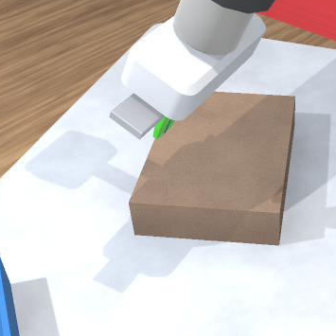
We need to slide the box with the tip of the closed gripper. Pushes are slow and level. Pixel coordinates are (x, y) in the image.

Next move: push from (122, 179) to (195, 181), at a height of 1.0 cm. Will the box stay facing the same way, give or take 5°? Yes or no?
No
